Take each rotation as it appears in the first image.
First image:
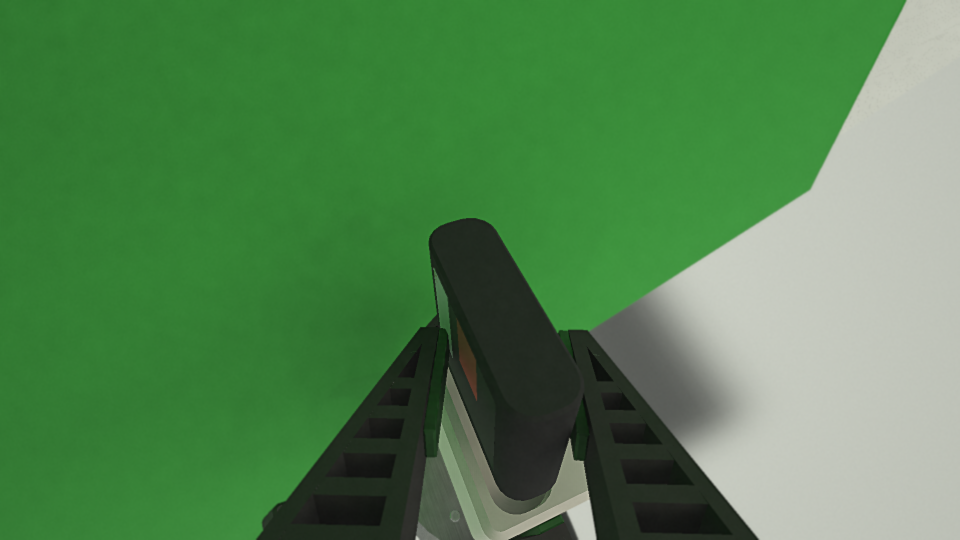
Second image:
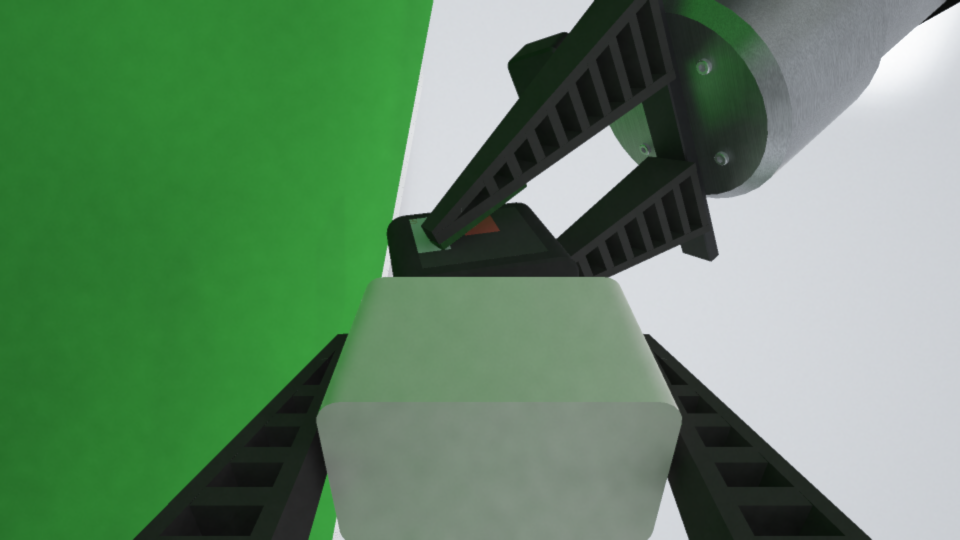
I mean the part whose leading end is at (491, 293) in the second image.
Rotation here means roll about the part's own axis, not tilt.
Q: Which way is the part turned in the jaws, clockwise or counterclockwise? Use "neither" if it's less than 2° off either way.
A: counterclockwise
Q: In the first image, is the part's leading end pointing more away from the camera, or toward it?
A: away
